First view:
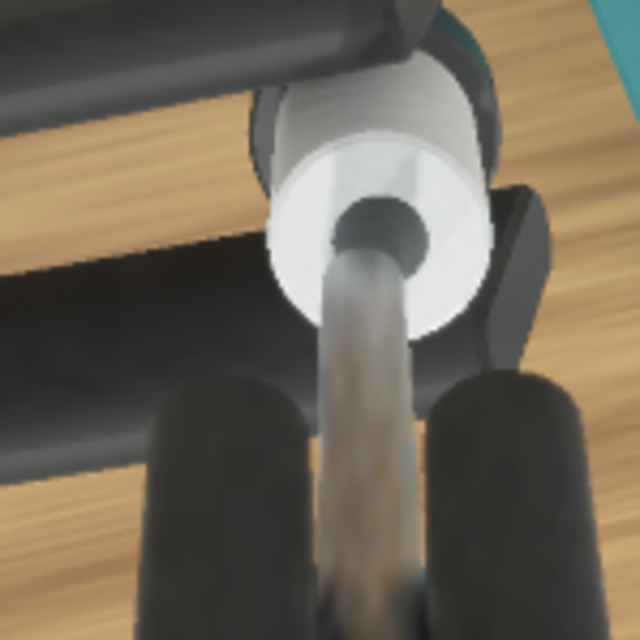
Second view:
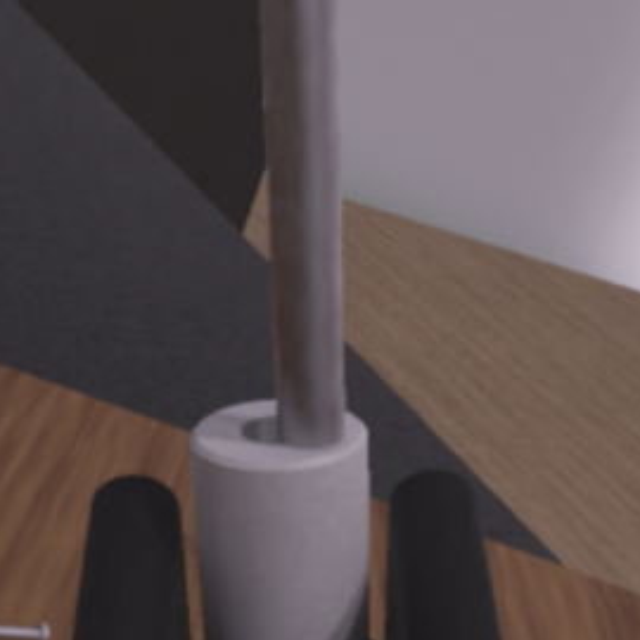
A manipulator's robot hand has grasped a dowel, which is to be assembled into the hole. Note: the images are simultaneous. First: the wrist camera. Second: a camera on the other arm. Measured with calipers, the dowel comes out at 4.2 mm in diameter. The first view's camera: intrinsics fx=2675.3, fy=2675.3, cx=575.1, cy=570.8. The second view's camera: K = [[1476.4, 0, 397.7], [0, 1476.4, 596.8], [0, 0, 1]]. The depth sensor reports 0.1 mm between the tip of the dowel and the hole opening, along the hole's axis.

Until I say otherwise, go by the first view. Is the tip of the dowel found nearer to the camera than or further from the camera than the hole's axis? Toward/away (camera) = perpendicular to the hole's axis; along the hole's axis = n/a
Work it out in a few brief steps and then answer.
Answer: The first view: tip at (363, 286), hole at (380, 241)
The second view: tip at (311, 435), hole at (278, 429)
Let g be the gap along the axis, d the offset away from the first view's camera, and s the offset to the right in the first view
s ≈ -1.0 mm
In the first view it looks 2.2 mm out along the axis: 0.33 g + 0.94 d + 0.01 s = 2.2
In the second view it looks -0.4 mm out along the axis: 0.93 g - 0.09 d + 0.36 s = -0.4
Solving: g = 0.2 mm, d = 2.3 mm
Answer: further

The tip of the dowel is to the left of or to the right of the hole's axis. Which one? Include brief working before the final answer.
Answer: Tip at (363, 286), hole at (380, 241)
Gap along the axis ≈ 0.1 mm
Pushed straight in, it lands at (363, 285)
Its miss has a component of 19.2 px to the left
Scale that way ≈ 20.02 px/mm
Offset = 19.2 / 20.02 = 1.0 mm
Answer: left
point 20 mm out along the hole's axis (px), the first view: (387, 394)
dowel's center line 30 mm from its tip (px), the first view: (370, 544)
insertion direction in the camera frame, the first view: [-0.08, -0.44, 0.89]
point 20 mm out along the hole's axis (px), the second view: (264, 97)
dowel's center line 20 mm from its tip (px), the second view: (301, 98)
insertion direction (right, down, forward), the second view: [0.00, 0.88, 0.48]
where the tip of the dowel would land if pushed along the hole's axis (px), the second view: (311, 437)
